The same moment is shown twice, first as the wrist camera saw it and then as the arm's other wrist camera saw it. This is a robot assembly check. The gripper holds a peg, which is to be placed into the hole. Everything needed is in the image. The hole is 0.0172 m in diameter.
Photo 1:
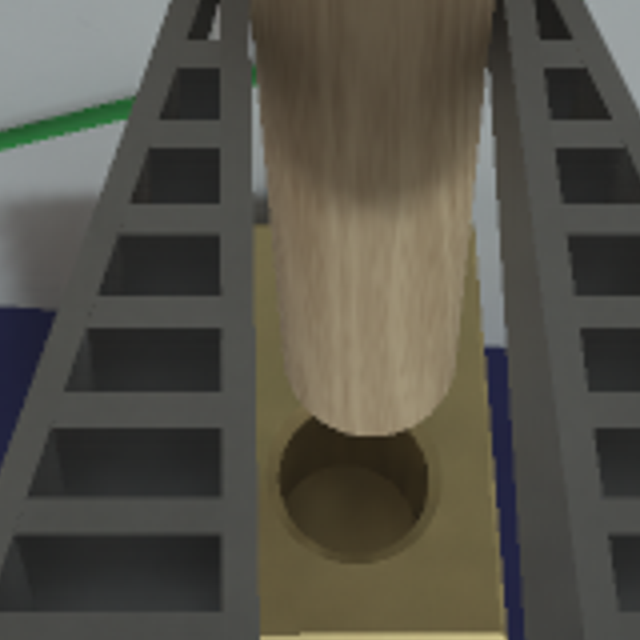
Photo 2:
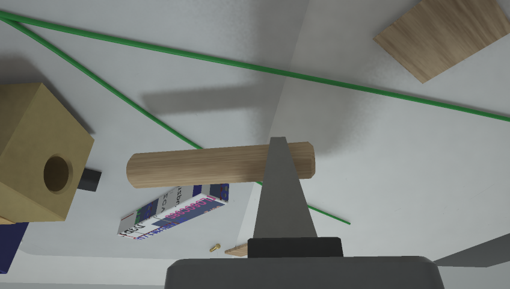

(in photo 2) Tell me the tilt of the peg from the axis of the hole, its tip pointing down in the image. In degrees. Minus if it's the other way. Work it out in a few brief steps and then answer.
Tip at [133, 171]
50 mm back along its center line: [236, 164]
If it were straight, that would be at [236, 167]
The difference has a component of 2.6 px up in the image
At about 2.15 px/mm, that's 2.6 / 2.15 = 1.2 mm
Its back end leans asin(1.2 / 50) = 1° that way, so its tip points down in the image
=> 1

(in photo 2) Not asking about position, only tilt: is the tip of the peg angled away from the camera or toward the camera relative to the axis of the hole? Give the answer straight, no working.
Away
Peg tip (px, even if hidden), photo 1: [369, 358]
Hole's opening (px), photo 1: [354, 474]
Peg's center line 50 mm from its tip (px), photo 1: [370, 126]
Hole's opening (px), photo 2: [59, 173]
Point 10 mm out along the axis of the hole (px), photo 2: [79, 172]
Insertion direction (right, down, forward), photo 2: [-1.00, 0.04, 0.06]
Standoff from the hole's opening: 37.0 mm
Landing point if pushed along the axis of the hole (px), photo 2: [59, 173]
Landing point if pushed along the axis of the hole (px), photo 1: [354, 474]

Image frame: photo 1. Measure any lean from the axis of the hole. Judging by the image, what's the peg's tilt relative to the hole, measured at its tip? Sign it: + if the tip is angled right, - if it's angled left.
2°

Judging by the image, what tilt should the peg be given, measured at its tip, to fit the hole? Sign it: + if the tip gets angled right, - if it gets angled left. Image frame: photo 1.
-2°
